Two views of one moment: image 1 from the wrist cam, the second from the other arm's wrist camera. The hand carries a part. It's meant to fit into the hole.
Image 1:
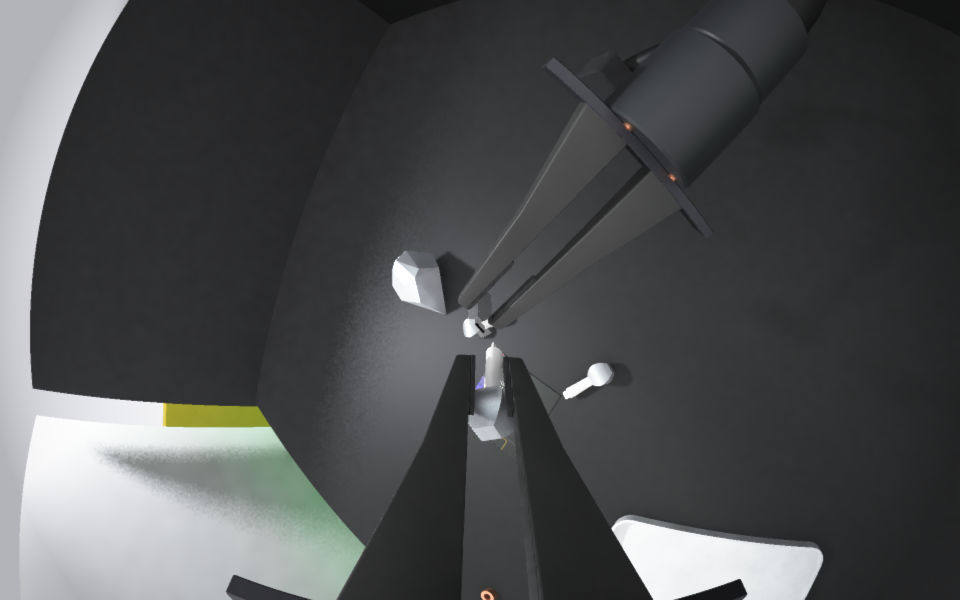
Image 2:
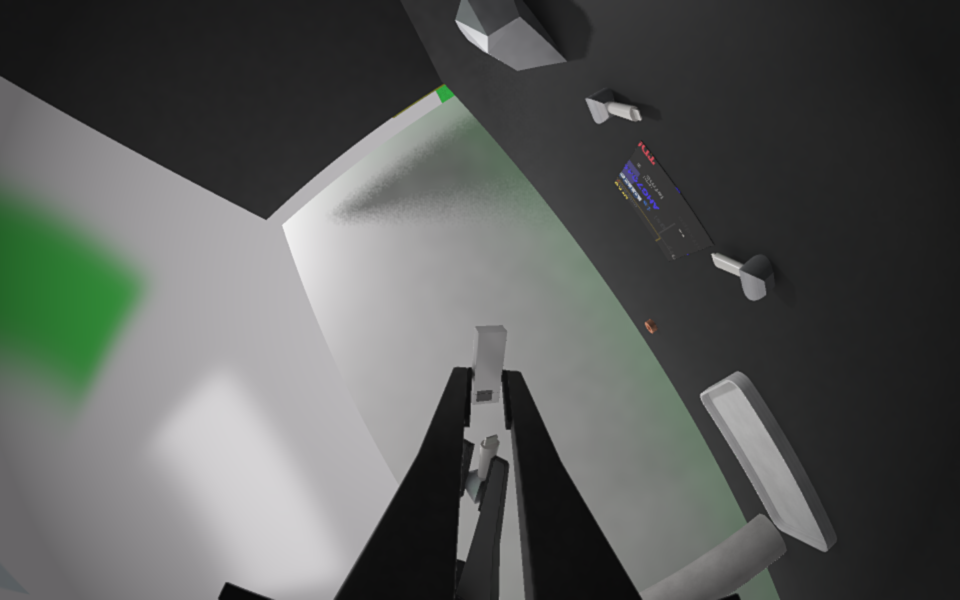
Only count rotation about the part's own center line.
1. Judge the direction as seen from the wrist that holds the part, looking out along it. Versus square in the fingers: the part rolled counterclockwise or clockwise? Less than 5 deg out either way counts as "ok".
Counterclockwise
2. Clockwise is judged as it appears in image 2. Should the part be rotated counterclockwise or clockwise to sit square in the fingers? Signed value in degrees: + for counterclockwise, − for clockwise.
26
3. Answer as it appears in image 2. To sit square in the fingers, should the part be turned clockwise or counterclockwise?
Counterclockwise
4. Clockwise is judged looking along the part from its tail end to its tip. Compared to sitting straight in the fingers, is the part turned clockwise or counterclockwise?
Counterclockwise
